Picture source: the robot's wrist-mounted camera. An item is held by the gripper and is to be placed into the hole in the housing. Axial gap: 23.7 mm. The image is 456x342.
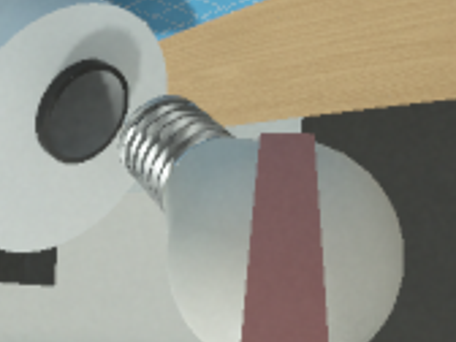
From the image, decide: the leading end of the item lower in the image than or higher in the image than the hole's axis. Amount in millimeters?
5.8 mm higher

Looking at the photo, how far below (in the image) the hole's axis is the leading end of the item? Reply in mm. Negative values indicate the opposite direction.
-5.8

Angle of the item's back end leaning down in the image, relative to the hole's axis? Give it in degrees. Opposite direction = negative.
8

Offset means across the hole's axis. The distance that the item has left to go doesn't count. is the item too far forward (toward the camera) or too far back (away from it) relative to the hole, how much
too far back, 3.0 mm

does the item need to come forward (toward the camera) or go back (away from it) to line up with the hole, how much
forward, 3.0 mm

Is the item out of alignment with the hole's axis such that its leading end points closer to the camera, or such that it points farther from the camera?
farther

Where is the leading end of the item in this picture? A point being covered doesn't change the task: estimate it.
[159, 135]

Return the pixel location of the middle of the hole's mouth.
[87, 115]

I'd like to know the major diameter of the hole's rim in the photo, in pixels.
95

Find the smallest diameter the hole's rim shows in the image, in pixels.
64

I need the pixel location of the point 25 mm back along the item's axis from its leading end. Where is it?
[207, 182]

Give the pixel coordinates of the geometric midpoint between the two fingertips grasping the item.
[285, 235]

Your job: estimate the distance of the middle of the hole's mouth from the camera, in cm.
20.6 cm

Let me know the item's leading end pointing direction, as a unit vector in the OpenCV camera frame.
[-0.60, -0.51, 0.62]

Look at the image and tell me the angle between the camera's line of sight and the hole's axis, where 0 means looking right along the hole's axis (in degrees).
47

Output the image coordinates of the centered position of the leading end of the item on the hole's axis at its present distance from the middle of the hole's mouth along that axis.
[142, 150]

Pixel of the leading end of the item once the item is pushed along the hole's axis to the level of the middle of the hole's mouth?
[104, 101]
